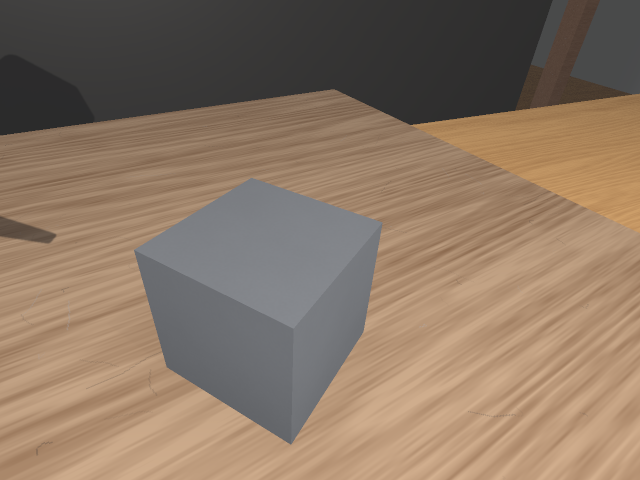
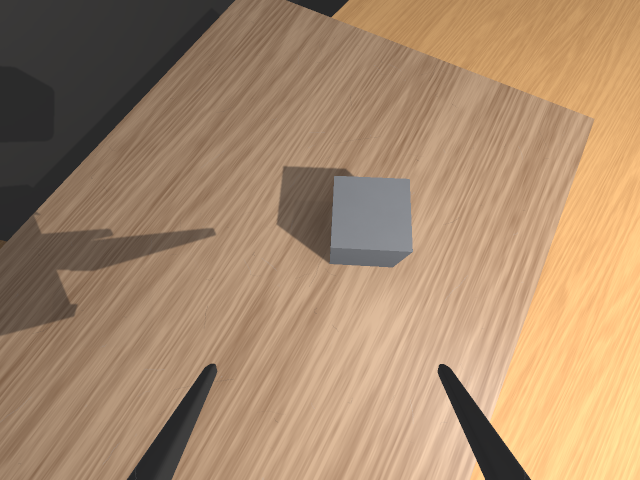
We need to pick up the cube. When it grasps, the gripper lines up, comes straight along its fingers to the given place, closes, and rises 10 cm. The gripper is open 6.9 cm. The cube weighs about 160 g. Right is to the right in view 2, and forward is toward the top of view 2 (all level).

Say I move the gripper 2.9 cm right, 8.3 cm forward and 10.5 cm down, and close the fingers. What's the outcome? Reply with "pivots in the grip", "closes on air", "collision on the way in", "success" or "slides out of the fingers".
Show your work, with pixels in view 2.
Open fingertips: [318, 228] and [407, 228]
Their height above the table: 3.6 cm
Way in: clear.
The fingers overlap it by 2.8 cm from their tips.
Width at the pads: 5.7 cm
Once gripped, the pads press on it about 5° from head-on.
Weight: about 160 g
Center of mass: [365, 225]
The pads can hold that.
Answer: success

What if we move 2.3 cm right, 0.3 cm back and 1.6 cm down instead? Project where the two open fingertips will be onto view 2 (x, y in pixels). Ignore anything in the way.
[295, 369] and [486, 370]
